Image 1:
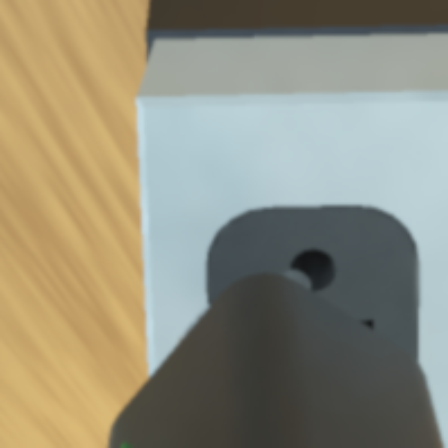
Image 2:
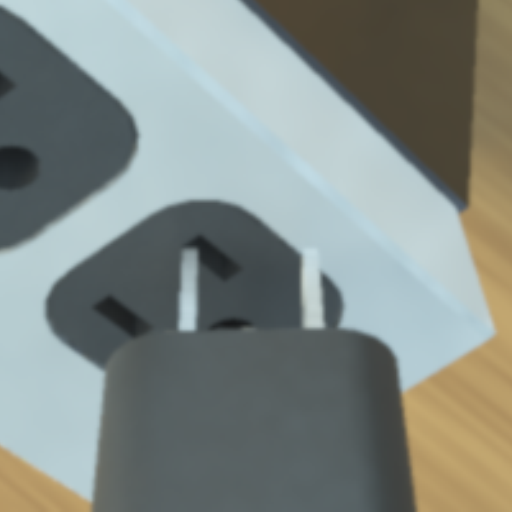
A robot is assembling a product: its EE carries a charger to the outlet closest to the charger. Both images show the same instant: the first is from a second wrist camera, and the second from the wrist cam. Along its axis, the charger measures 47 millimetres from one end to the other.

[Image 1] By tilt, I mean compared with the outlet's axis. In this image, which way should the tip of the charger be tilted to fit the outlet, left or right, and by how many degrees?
Right, 4 degrees
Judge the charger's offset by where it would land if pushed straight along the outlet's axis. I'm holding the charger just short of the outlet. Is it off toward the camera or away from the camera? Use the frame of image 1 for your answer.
It's off toward the camera.
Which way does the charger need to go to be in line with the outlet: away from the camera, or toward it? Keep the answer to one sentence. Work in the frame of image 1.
It needs to go away from the camera.
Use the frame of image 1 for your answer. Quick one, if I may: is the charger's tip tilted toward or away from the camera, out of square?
Toward
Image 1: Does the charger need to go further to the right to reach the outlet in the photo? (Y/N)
Y
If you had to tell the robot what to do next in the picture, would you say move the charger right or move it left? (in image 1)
I'd say move it right.
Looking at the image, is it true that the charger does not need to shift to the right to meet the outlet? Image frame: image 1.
No
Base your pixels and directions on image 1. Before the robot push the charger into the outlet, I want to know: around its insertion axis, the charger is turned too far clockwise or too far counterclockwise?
Too far clockwise
